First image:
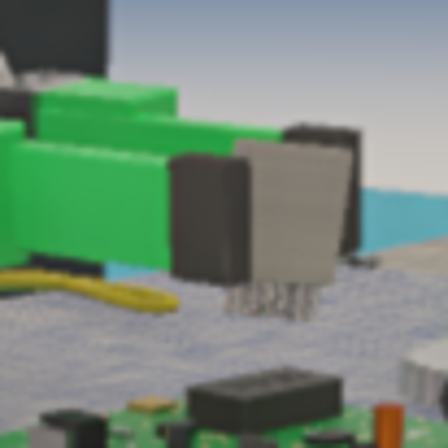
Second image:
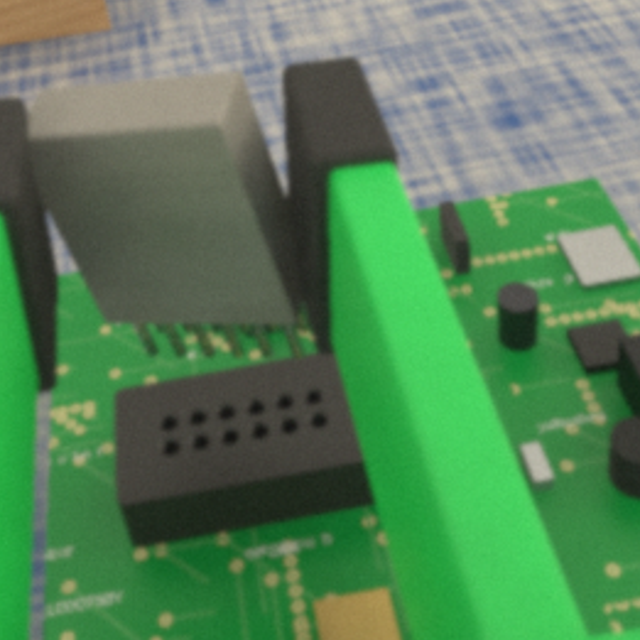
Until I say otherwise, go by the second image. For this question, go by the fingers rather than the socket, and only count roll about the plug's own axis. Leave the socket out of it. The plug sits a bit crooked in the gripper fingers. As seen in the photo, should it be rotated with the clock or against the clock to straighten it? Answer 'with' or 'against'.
against

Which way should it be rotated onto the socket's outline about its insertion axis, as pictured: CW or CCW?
CCW

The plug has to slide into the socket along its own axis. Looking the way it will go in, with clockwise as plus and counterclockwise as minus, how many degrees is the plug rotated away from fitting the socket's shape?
+21°

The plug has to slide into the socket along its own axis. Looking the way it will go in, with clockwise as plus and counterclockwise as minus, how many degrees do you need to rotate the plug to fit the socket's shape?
-21°

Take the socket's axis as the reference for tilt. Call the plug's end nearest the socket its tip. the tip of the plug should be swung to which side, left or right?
left
